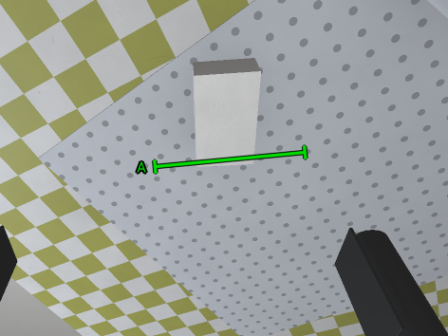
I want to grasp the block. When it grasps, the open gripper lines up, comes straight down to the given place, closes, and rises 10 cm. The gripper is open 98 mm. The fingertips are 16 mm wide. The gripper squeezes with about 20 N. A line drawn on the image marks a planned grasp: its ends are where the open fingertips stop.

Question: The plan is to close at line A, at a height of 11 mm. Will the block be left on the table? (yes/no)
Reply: no
